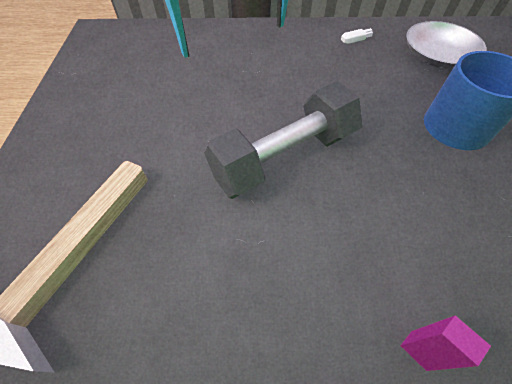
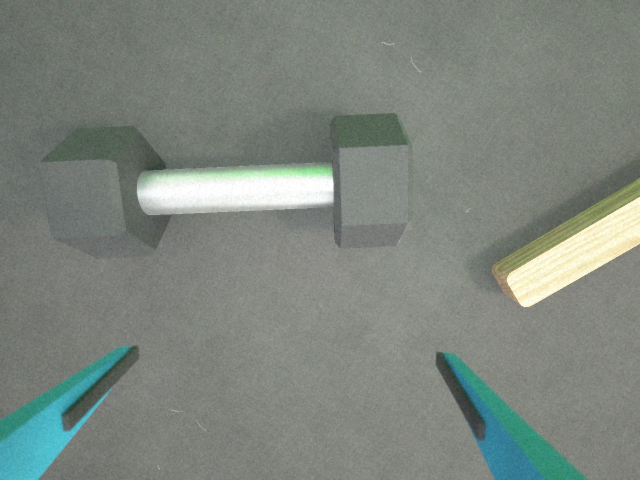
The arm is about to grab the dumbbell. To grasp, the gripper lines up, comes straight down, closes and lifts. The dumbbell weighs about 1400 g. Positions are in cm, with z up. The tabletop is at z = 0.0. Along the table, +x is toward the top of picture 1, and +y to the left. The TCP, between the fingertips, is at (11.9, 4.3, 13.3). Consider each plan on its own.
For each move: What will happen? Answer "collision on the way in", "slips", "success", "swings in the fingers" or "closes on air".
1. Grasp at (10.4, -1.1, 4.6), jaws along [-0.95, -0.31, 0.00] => closes on air
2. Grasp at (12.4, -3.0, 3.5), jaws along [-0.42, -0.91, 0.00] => collision on the way in
